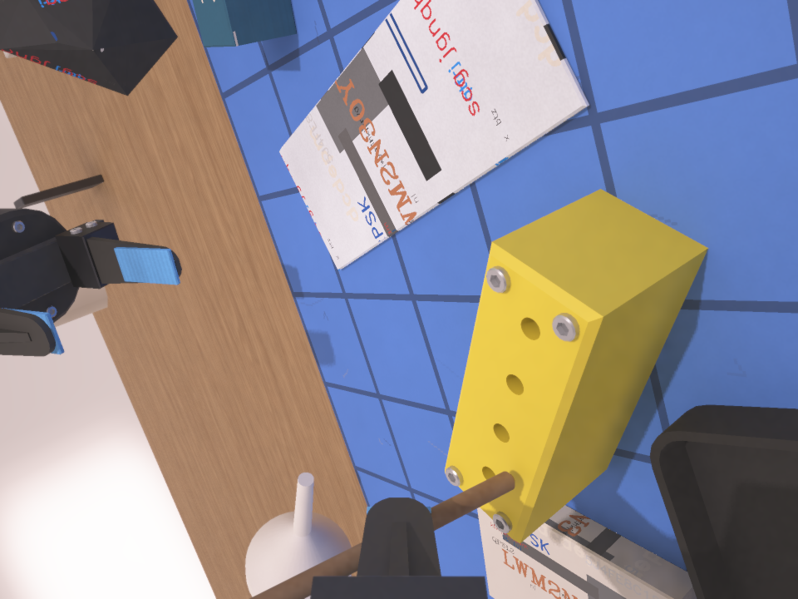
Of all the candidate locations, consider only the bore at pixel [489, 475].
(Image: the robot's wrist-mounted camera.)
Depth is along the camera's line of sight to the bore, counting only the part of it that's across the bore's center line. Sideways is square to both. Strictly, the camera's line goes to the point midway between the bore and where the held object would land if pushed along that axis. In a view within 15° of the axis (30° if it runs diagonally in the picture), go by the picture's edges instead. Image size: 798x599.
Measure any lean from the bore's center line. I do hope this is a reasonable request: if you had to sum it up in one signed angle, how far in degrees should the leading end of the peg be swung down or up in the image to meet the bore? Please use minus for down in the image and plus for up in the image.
+9°

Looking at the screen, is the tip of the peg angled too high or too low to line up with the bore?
Too low

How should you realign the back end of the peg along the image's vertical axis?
Tilt it down

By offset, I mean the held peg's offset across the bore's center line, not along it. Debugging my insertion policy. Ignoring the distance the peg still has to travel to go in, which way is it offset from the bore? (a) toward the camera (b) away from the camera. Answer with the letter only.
a
